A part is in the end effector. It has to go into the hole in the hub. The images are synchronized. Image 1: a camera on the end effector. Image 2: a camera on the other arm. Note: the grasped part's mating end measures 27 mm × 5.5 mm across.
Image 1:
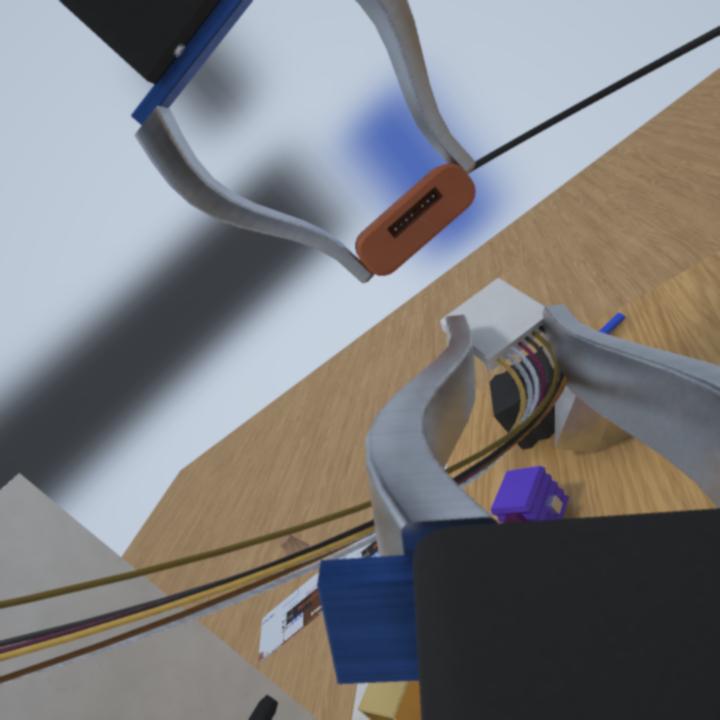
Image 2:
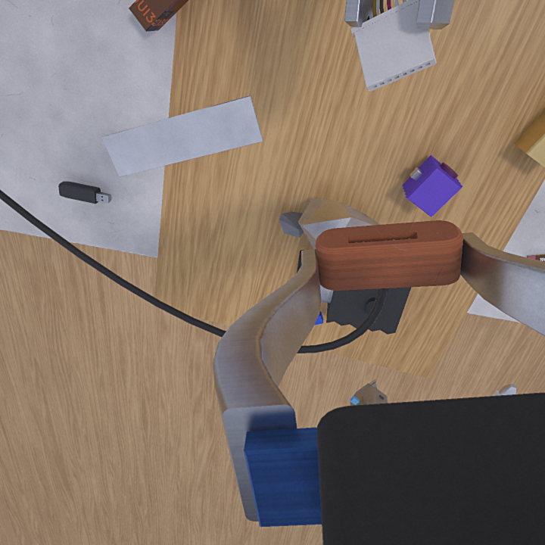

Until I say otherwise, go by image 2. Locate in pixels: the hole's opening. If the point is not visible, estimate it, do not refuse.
(382, 237)

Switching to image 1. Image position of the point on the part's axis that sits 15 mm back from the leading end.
(499, 324)

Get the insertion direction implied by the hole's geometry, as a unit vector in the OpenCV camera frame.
[-0.05, -0.27, 0.96]

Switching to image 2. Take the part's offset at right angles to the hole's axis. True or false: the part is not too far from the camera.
False

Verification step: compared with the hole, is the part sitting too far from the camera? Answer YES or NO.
YES

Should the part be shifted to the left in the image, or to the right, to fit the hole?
It should be shifted to the left.

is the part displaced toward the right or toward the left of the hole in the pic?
toward the right

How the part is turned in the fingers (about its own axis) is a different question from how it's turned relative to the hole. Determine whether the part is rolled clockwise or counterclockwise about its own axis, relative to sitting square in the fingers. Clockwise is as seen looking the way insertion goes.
counterclockwise

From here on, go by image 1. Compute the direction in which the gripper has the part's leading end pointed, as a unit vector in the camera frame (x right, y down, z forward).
[-0.53, -0.53, 0.66]

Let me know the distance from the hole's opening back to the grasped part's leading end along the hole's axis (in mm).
55.3

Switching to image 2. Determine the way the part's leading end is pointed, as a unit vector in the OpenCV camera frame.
[0.19, 0.98, -0.09]

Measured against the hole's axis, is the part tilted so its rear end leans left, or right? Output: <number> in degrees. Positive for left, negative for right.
+11

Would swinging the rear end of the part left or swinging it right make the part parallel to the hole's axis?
right

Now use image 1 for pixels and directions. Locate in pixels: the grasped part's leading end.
(470, 303)

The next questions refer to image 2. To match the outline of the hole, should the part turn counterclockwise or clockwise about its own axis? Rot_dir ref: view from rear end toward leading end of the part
counterclockwise

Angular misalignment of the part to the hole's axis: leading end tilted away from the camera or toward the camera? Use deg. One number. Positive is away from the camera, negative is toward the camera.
-34

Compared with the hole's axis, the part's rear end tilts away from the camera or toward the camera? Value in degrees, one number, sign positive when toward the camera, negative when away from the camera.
-34

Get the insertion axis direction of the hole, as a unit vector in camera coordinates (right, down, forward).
[0.15, 0.84, 0.51]

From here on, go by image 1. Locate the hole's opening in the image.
(414, 212)

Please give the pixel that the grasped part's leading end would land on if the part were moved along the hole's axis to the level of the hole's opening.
(440, 282)

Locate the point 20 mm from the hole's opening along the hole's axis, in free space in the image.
(422, 213)

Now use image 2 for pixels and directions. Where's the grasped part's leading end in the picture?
(400, 75)

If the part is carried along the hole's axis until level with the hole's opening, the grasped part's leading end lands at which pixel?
(400, 205)

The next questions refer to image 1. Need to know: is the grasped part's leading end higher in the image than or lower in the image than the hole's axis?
lower

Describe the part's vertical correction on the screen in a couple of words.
Move it up
